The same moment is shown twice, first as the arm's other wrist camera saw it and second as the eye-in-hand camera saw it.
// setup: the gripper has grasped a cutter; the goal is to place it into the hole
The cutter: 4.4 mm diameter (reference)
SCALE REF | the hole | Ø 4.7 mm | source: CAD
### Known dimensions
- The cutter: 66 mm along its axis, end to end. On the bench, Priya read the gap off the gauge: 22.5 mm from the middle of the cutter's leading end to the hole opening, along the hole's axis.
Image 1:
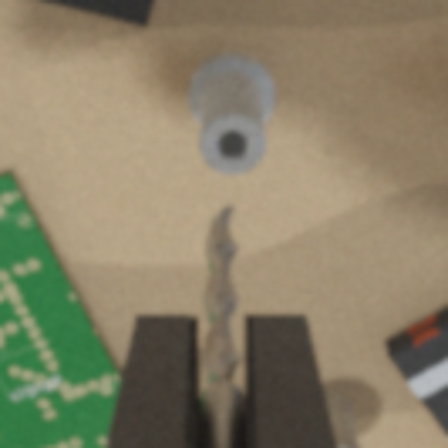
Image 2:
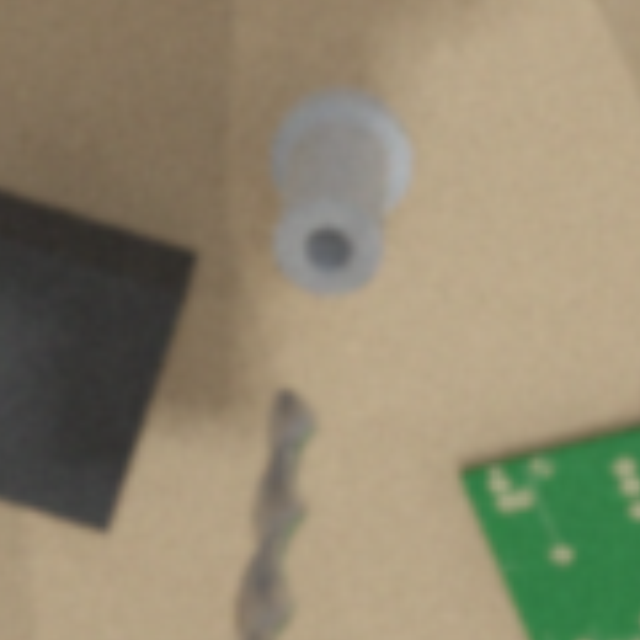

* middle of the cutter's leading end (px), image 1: [222, 216]
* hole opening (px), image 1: [232, 145]
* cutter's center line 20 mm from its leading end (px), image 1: [222, 303]
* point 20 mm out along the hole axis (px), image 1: [233, 212]
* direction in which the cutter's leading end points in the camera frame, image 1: [0.00, -0.29, 0.96]
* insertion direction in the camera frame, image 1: [0.00, -0.29, 0.96]
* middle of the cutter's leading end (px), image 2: [296, 405]
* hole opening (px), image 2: [327, 251]
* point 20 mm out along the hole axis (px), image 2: [309, 374]
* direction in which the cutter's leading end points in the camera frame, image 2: [0.13, -0.41, 0.90]
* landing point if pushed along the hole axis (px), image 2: [318, 264]
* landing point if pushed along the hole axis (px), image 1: [223, 141]

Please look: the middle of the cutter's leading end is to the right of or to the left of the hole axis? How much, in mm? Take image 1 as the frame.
1.5 mm left

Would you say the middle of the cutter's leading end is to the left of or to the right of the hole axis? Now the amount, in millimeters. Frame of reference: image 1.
1.5 mm left
